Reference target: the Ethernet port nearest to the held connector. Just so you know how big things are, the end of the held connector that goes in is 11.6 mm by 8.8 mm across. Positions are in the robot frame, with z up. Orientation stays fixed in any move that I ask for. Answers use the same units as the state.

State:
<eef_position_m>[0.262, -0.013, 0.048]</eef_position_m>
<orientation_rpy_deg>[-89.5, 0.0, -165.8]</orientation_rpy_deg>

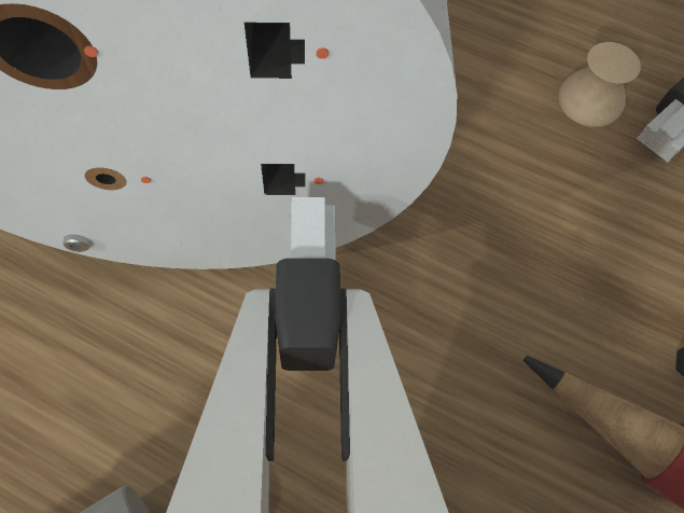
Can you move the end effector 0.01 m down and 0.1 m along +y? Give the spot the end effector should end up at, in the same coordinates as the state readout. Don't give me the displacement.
[0.262, 0.087, 0.038]
